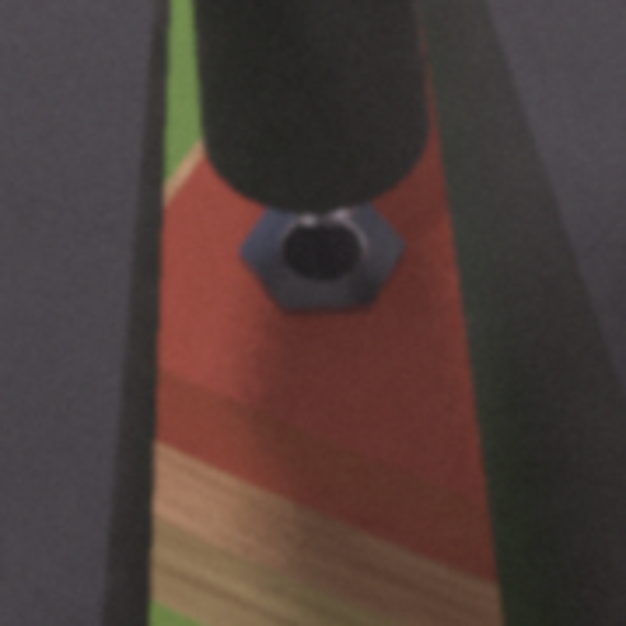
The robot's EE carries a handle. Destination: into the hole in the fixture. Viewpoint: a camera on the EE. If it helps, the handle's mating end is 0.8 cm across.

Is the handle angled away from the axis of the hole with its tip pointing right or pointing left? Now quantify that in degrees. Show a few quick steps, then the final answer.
Tip at (322, 198)
20 mm back along its center line: (311, 73)
If it were straight, that would be at (330, 72)
The difference has a component of 19.6 px left
At about 10.48 px/mm, that's 19.6 / 10.48 = 1.9 mm
Its rear end leans asin(1.9 / 20) = 5° that way, so its tip points right
Answer: right, 5°
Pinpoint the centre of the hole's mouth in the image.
(322, 247)
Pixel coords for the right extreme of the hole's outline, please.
(363, 249)
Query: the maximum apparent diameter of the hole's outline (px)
82 px
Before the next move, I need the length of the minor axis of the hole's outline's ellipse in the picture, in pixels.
64 px
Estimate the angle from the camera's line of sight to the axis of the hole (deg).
36°
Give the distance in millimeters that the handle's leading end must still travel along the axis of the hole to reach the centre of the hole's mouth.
5.7 mm
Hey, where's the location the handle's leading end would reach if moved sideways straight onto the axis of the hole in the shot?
(324, 215)
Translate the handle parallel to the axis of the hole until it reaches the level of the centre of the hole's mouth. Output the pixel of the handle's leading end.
(320, 230)
